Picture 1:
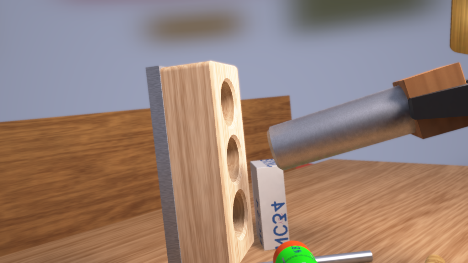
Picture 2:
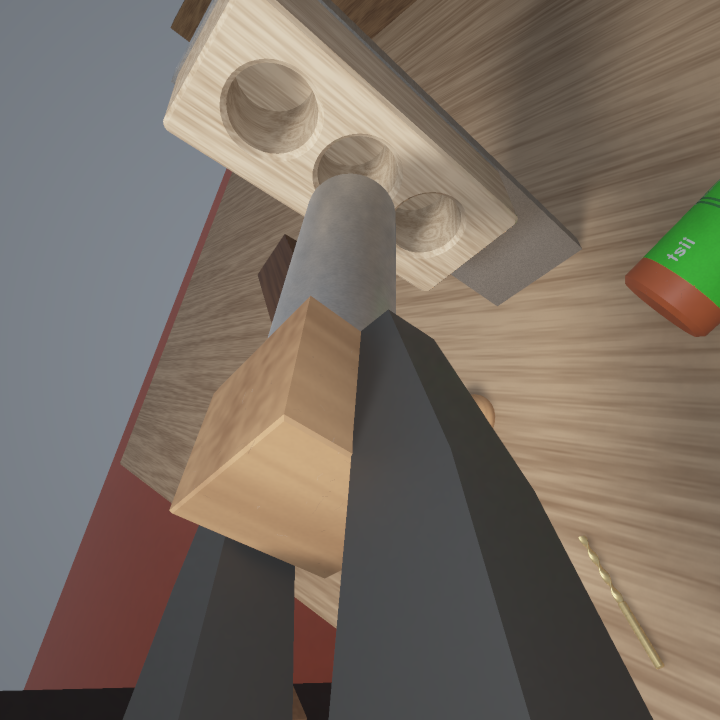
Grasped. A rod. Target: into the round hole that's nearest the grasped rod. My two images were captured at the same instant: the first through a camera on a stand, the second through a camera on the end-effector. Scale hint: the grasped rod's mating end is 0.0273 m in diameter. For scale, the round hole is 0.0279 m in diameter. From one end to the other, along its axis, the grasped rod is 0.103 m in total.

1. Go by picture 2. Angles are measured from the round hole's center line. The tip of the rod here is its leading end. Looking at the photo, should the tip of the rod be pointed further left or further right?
It should be pointed further left.
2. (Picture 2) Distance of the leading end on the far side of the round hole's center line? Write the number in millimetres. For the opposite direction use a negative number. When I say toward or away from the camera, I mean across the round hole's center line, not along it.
-4
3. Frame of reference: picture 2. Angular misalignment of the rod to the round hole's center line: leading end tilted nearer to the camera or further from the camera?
Further
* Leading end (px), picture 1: [273, 149]
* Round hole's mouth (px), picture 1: [235, 159]
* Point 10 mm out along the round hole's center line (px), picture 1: [250, 158]
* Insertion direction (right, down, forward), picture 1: [-0.95, 0.07, 0.31]
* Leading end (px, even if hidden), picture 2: [351, 214]
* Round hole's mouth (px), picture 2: [358, 177]
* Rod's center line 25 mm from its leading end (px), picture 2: [345, 255]
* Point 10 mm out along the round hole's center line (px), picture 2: [360, 194]
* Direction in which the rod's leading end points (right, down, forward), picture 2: [0.05, -0.66, 0.75]
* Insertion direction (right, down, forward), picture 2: [-0.07, -0.80, 0.60]
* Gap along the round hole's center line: 25 mm
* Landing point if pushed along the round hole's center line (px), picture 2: [347, 169]
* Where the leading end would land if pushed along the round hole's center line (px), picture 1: [234, 151]
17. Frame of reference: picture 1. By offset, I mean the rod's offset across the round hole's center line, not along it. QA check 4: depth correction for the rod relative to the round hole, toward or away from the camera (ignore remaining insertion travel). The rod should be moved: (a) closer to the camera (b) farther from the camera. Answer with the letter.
b
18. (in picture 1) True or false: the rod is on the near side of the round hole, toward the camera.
True
